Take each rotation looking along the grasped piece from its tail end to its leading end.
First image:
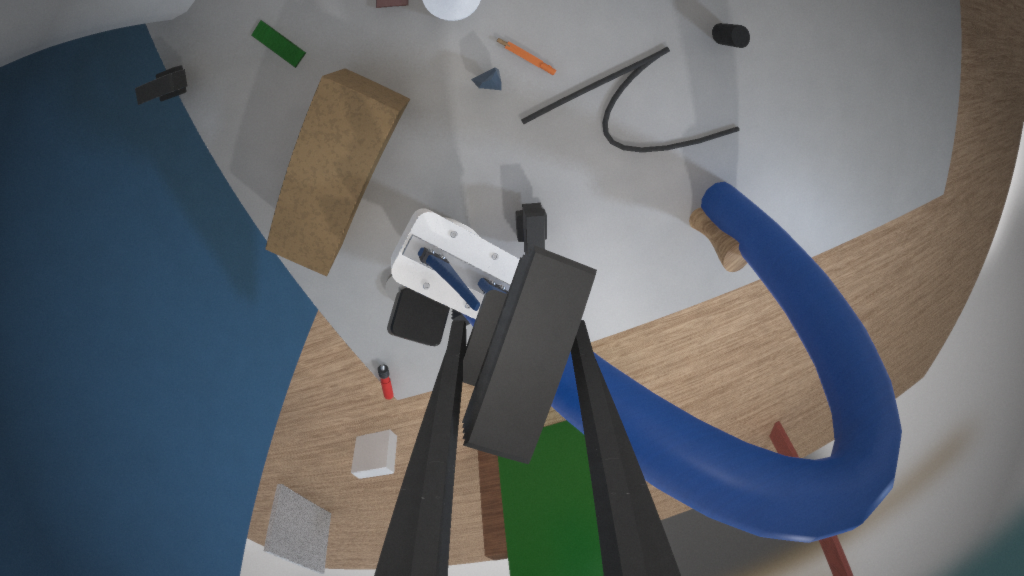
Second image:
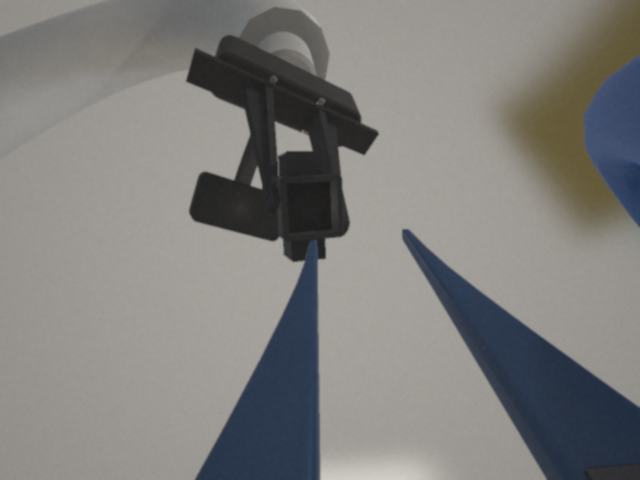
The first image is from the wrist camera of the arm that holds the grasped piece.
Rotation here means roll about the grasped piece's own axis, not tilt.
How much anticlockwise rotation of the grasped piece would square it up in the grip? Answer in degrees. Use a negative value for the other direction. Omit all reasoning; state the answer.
+19.8
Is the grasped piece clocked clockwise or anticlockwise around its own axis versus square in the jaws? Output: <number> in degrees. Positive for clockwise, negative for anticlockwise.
+19.8
